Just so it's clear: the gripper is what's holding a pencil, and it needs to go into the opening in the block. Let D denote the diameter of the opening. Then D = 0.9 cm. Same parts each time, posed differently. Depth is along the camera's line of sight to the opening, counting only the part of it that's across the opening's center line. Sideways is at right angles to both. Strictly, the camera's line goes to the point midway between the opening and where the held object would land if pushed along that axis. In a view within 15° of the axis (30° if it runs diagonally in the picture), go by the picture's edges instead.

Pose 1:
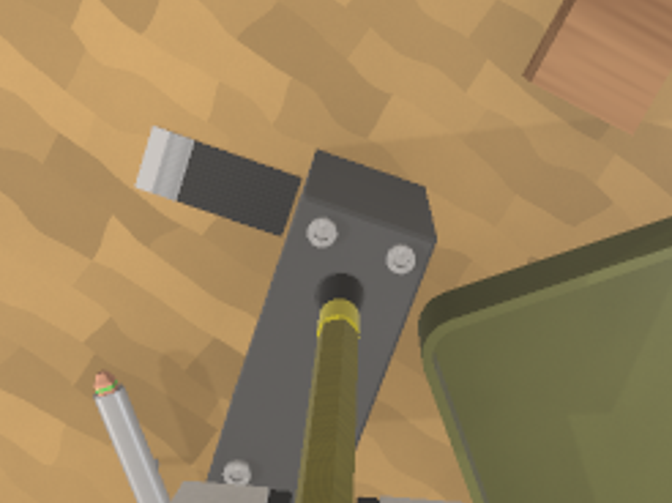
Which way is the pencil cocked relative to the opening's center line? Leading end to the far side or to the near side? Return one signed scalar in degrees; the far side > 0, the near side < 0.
0
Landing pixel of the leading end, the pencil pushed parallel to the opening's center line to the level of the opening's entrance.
(341,296)

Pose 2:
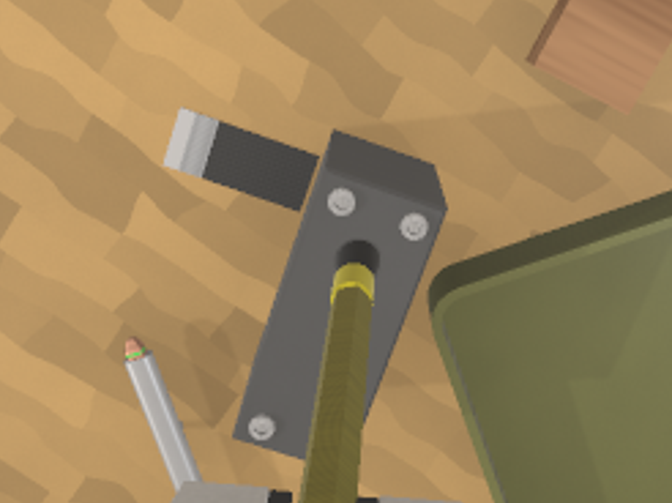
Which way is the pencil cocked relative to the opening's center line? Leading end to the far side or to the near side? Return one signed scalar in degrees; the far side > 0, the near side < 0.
-5
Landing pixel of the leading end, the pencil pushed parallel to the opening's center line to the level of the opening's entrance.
(356,236)

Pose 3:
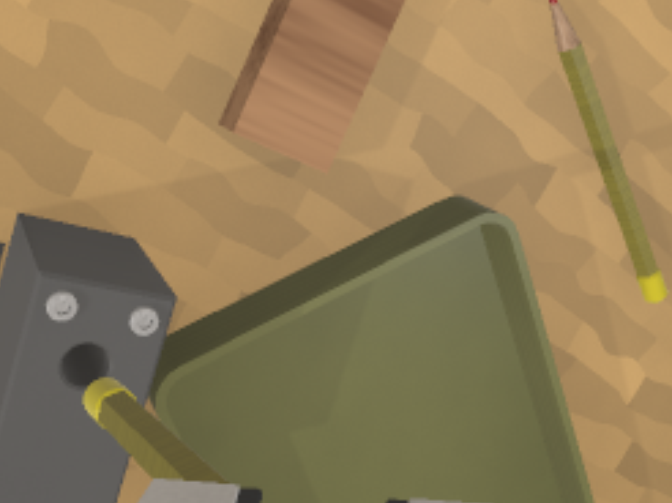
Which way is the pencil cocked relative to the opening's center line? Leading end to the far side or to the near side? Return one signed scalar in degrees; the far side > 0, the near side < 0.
7
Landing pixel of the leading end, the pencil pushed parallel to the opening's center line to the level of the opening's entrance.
(88,358)

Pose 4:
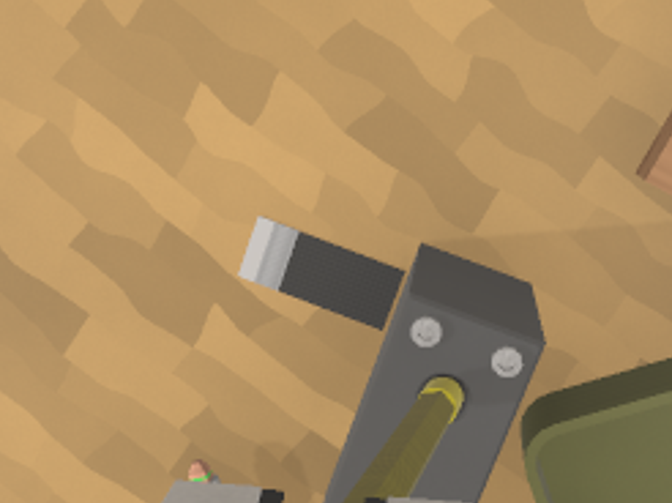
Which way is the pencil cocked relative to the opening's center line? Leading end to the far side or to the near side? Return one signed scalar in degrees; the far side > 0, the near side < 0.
6
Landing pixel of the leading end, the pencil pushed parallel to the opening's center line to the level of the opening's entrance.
(444,389)

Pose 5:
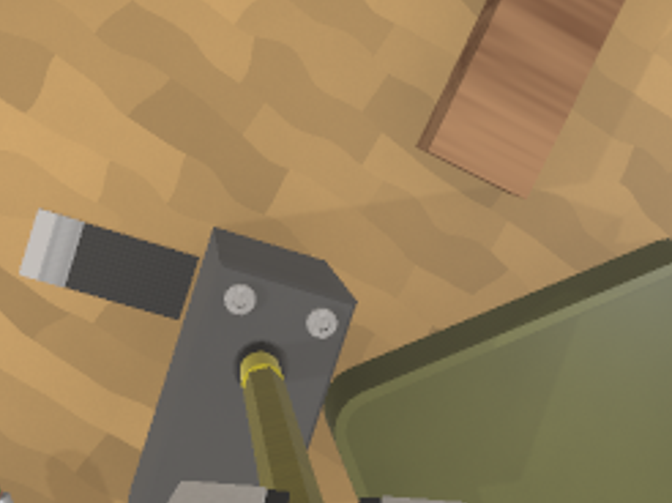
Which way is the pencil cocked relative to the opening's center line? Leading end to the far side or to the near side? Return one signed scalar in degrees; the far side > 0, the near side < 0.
0
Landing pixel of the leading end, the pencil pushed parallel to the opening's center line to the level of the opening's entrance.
(259,367)

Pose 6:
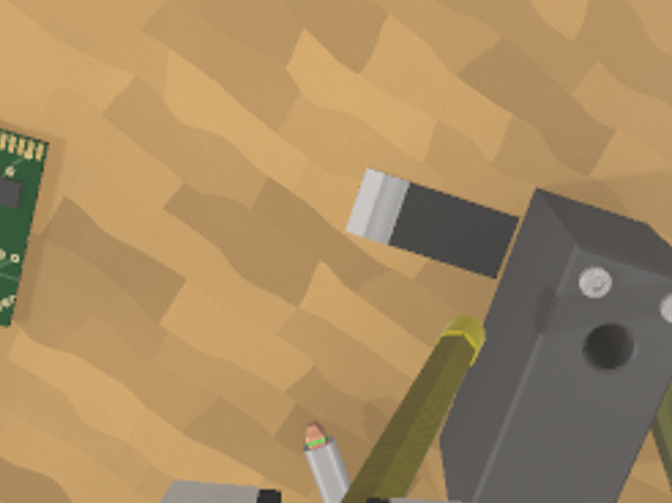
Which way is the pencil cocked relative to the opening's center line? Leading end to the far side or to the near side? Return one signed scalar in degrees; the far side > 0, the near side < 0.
8
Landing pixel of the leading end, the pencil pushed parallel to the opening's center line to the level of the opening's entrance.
(464,327)

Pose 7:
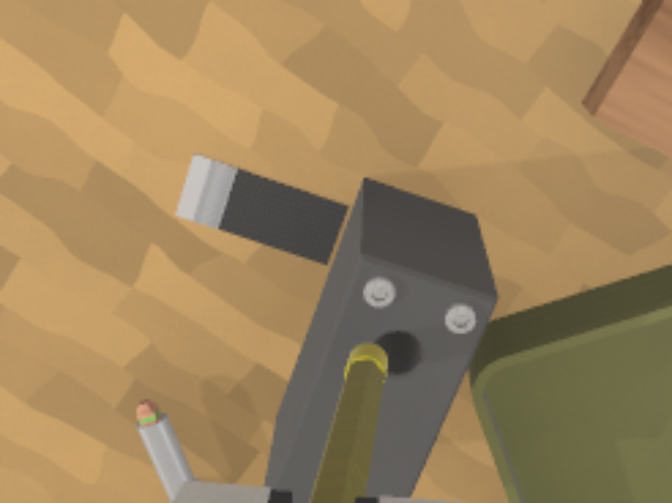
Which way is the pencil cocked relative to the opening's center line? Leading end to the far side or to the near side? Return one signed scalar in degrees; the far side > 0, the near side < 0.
12
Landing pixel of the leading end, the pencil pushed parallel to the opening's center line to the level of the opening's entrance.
(368,354)

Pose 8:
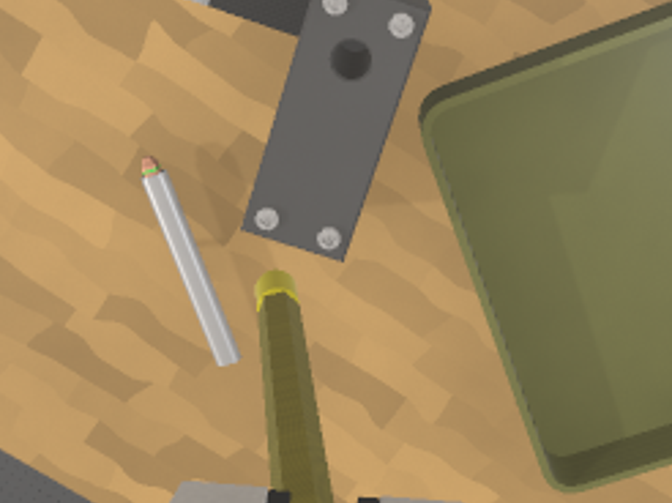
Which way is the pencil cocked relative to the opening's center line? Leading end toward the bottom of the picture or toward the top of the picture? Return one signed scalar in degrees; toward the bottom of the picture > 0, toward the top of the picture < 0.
-1
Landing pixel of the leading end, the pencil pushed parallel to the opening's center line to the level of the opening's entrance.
(300,184)
